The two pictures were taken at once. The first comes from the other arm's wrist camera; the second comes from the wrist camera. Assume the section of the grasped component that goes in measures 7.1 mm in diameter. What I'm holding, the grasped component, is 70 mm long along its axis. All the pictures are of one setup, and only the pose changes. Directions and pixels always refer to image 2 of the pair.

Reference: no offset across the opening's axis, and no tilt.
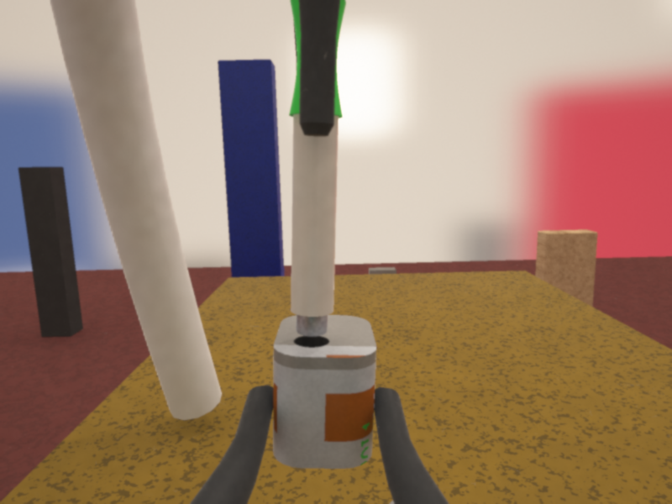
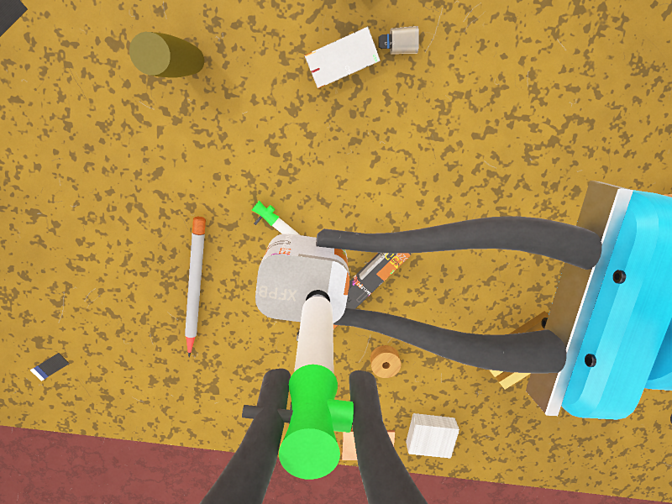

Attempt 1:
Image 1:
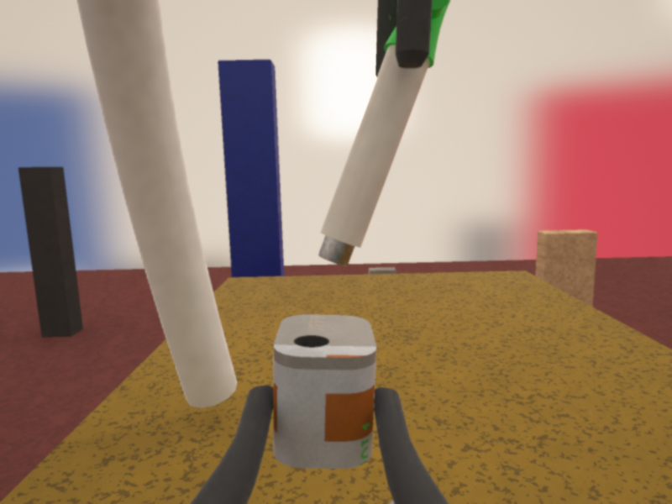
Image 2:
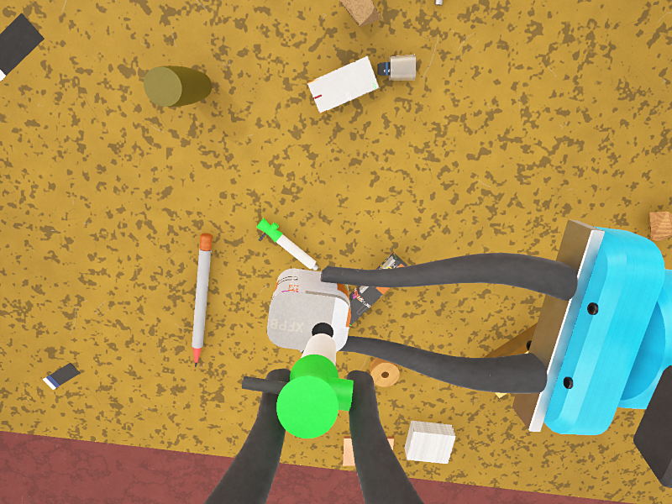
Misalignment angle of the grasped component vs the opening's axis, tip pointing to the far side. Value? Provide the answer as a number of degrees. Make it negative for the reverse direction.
19.2

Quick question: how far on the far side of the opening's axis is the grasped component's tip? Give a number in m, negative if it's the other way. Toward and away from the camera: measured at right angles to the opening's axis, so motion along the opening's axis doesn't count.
-0.0044

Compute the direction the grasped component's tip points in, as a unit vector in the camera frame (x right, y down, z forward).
[0.00, 0.04, 1.00]

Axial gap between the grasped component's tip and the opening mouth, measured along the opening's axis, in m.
0.0188 m
